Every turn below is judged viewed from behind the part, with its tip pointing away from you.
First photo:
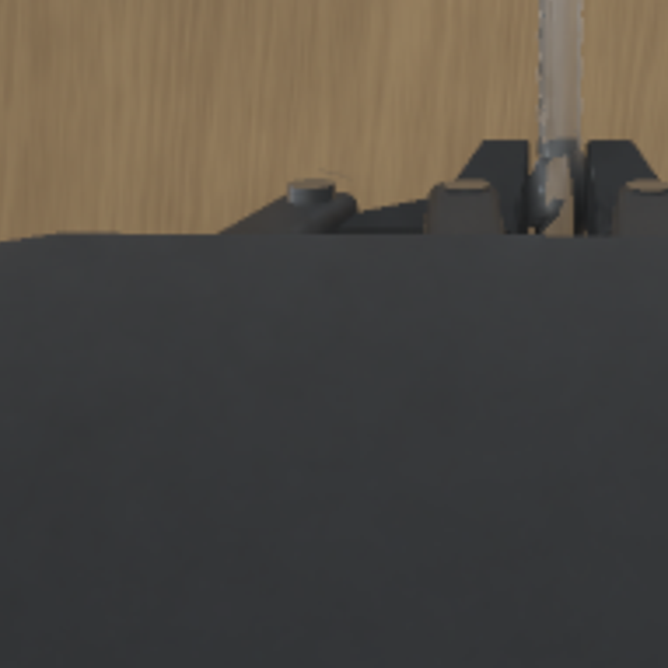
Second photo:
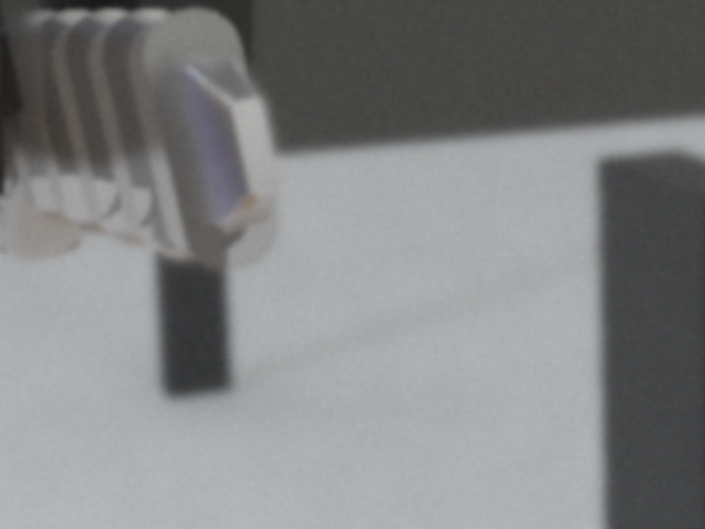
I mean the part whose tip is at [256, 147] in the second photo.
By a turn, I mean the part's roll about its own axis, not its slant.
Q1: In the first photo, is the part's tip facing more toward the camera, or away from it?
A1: away
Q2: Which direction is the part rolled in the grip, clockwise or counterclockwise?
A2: clockwise
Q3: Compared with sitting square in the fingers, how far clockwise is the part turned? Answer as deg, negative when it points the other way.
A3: 11.4
